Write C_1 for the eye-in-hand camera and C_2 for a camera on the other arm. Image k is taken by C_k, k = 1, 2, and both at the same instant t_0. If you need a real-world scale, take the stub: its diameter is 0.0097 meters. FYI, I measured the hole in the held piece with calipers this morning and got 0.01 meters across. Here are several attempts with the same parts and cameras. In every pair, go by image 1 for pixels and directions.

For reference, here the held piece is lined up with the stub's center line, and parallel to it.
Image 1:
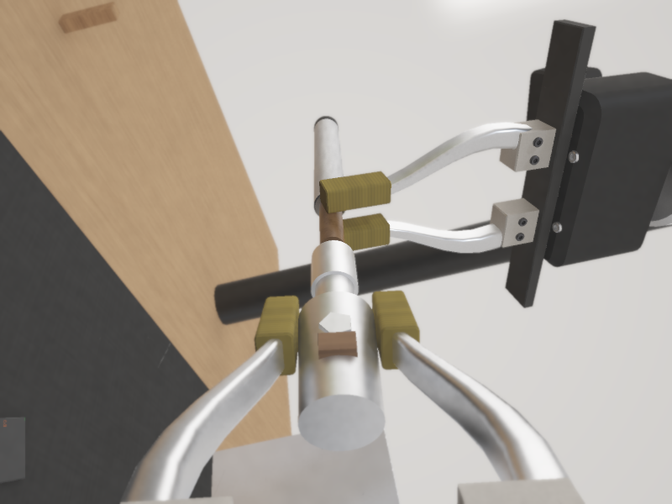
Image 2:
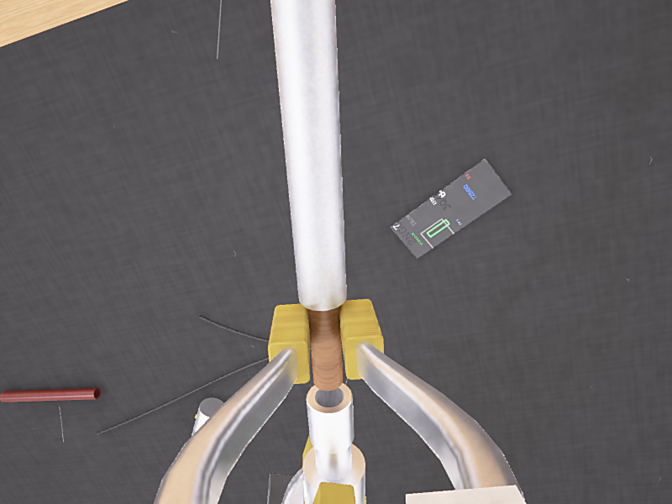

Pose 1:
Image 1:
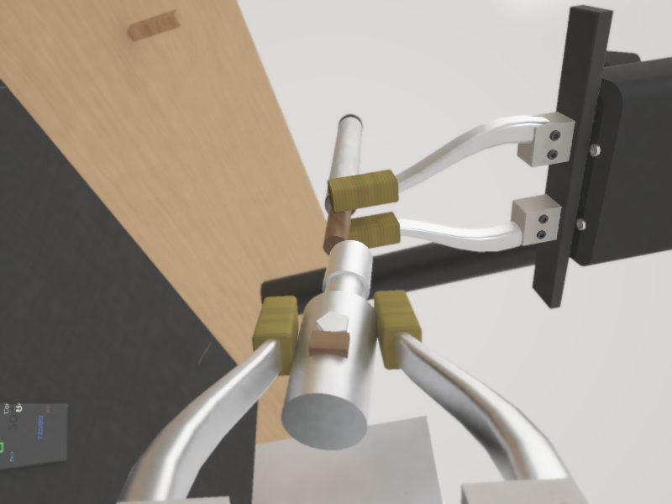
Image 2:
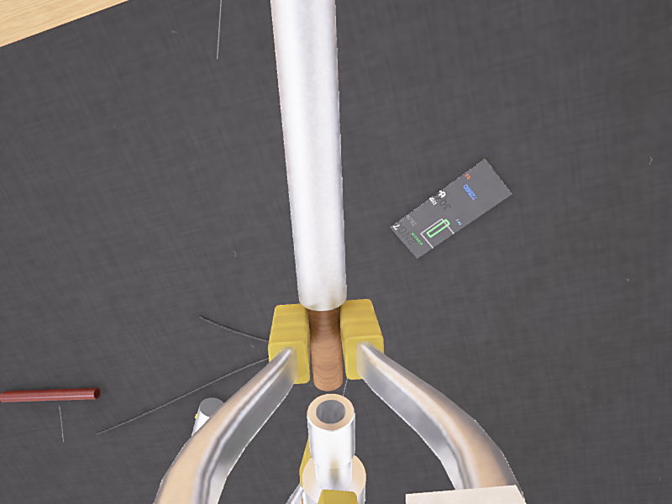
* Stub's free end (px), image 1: [335, 246]
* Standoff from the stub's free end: 8.0 mm

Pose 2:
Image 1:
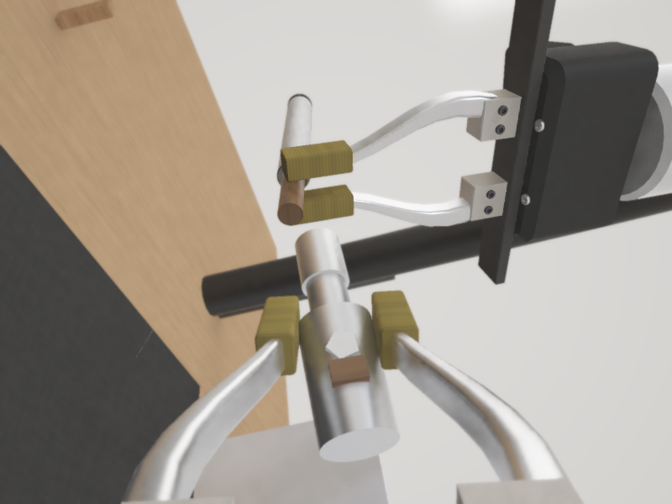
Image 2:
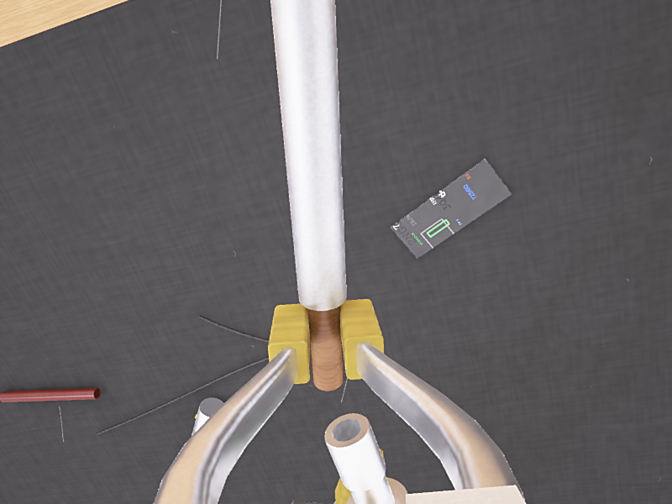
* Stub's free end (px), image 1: [290, 214]
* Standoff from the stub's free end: 13.3 mm

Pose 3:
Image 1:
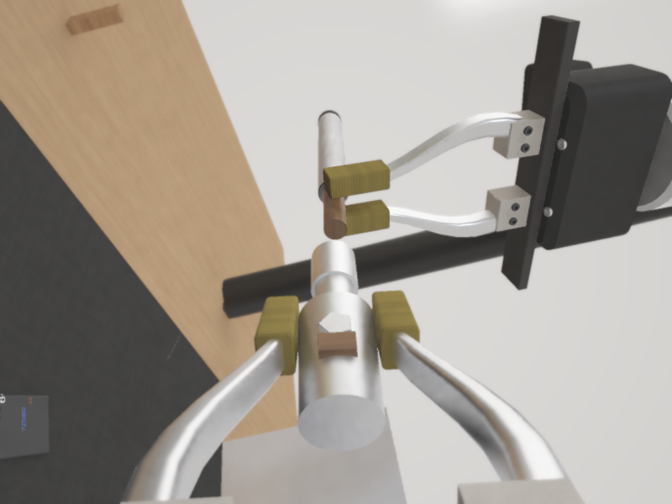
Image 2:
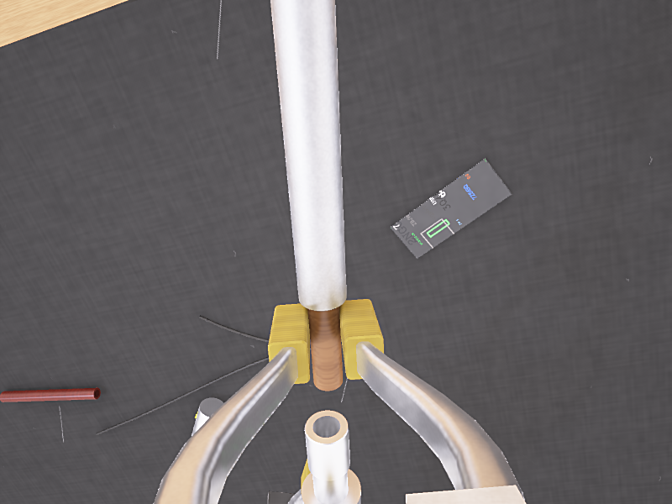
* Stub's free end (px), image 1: [335, 229]
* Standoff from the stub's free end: 23.3 mm

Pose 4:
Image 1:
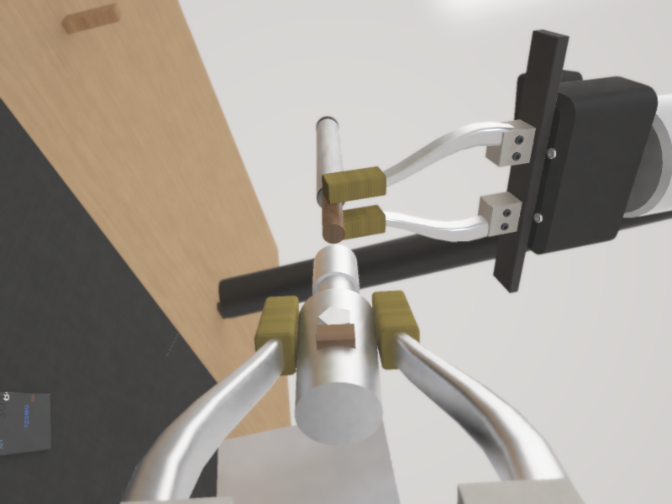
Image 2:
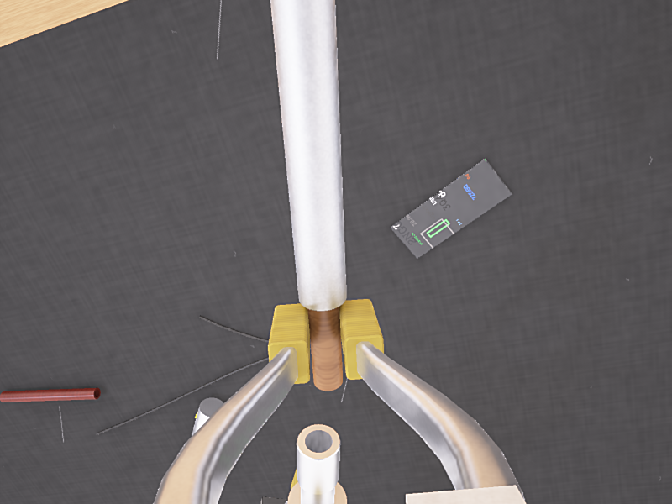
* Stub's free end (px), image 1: [333, 234]
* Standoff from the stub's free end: 28.8 mm

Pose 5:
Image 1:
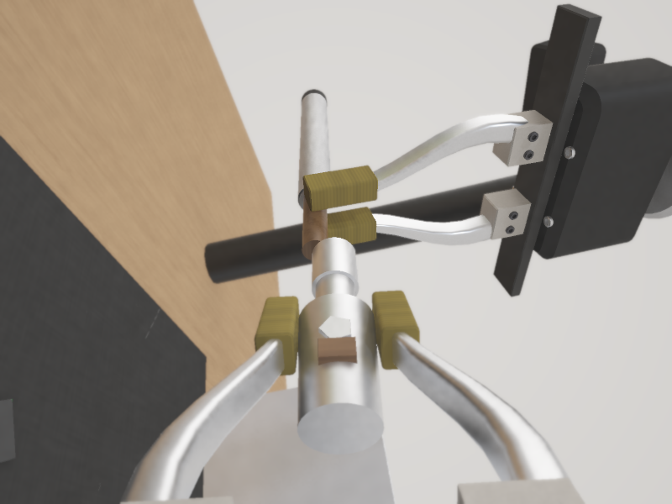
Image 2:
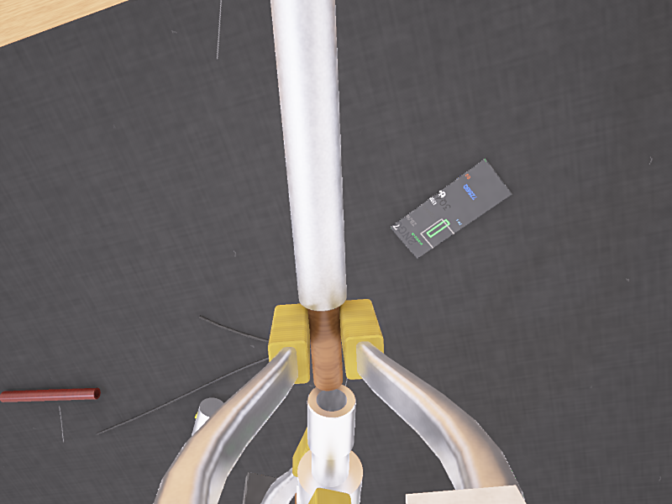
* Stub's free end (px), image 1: [315, 250]
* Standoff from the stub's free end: 2.1 mm
